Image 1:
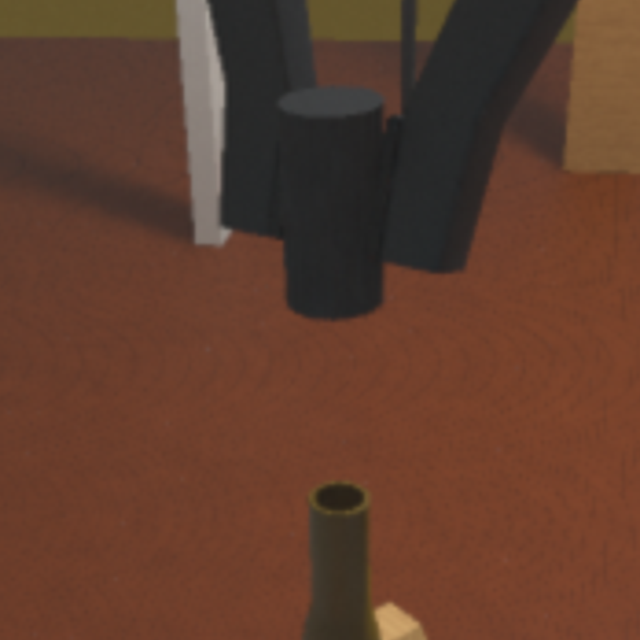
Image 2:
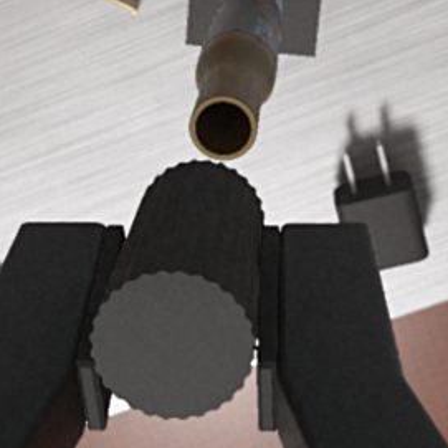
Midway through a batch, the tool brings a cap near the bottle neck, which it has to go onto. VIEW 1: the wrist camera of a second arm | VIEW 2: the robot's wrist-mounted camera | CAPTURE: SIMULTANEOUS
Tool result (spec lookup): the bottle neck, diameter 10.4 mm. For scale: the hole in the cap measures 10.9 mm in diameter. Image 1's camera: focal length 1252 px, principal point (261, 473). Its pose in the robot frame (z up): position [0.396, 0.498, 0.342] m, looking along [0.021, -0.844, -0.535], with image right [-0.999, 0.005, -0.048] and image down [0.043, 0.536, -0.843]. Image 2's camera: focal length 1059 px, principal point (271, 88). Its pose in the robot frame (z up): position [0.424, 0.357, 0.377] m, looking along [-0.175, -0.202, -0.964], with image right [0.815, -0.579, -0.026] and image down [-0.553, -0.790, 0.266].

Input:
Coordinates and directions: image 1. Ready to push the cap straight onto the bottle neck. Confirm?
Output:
Yes. It's lined up and straight, so push it straight on.
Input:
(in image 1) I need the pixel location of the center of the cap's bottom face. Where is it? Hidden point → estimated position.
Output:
(334, 299)
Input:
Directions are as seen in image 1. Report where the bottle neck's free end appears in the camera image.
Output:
(339, 497)
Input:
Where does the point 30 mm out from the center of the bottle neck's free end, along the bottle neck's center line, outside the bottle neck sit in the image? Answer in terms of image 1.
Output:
(336, 333)
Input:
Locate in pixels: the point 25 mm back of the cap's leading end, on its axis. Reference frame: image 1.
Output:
(331, 134)
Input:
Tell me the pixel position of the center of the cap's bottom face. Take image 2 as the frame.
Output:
(201, 219)
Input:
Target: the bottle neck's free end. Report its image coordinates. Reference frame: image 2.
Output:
(223, 128)
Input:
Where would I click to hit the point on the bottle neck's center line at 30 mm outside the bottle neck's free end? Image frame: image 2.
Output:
(205, 203)
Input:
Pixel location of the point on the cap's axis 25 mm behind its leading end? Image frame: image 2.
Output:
(178, 322)
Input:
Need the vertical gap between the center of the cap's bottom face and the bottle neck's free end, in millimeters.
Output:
35.7 mm
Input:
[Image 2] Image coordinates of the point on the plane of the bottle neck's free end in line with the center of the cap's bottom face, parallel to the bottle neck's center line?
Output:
(223, 126)
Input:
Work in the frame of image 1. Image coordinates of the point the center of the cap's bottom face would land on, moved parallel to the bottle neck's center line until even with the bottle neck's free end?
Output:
(338, 498)
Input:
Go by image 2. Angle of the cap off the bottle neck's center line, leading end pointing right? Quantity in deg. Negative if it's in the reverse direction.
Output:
-0.1
